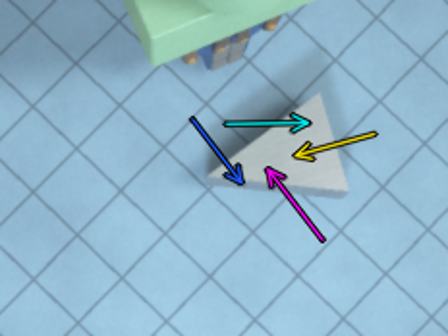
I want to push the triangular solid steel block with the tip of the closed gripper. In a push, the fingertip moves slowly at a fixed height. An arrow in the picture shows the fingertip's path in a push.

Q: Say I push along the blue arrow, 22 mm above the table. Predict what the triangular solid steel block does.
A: It slides, and turns counterclockwise by about 30° (seen from above).
